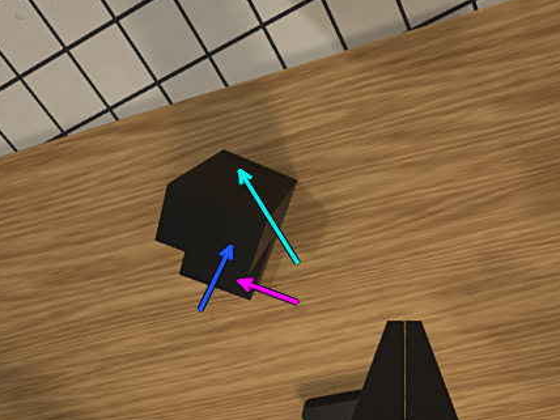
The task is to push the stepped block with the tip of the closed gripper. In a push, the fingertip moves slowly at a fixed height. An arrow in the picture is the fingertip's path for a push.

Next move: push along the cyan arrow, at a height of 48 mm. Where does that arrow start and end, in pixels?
From (297, 262) to (240, 171)

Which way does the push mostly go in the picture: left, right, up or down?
up

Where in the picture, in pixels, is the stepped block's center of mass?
(233, 222)

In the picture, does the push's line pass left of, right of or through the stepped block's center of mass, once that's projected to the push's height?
Right of it

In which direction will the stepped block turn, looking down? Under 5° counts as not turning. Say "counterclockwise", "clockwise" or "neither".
counterclockwise
